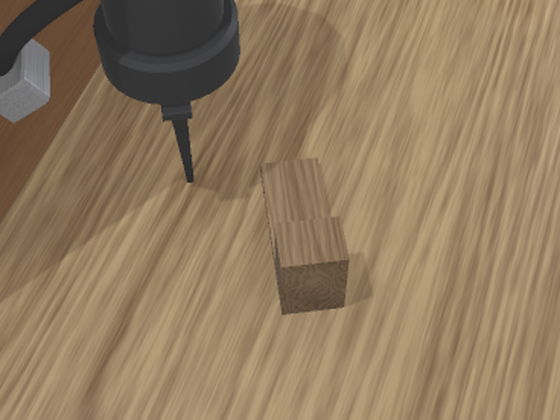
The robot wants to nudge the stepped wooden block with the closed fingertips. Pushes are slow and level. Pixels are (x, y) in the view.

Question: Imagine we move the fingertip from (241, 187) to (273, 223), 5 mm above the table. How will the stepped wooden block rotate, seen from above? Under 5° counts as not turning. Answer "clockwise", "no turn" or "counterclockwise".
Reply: clockwise
